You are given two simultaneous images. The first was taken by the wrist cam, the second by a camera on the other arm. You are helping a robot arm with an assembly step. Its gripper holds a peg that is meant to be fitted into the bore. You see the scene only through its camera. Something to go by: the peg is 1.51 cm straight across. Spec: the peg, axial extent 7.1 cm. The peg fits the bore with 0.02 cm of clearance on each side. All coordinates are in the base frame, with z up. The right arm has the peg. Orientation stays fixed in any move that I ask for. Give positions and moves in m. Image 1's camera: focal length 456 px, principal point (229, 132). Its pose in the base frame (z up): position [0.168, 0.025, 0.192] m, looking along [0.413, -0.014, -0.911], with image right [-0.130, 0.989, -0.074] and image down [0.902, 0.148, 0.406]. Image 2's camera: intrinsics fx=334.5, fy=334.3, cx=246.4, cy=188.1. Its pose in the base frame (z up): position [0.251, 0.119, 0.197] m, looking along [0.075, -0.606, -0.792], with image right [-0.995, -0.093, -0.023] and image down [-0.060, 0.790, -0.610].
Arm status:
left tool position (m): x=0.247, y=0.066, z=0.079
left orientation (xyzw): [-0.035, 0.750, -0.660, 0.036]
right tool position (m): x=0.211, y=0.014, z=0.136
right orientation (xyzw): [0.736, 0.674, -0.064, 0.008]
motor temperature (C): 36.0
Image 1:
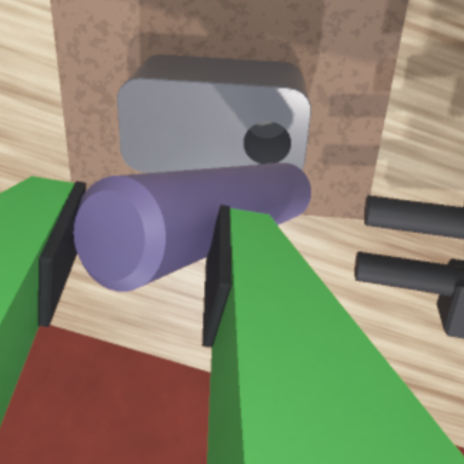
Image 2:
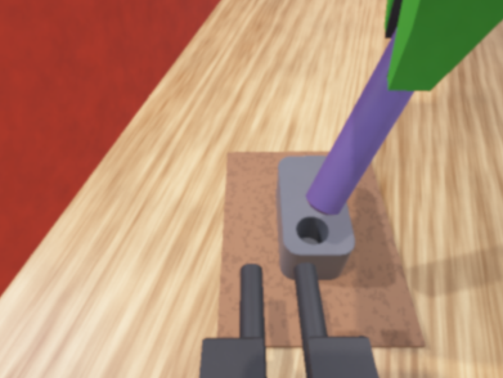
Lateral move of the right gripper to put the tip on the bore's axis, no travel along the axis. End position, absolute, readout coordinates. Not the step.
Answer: x=0.211, y=0.009, z=0.136
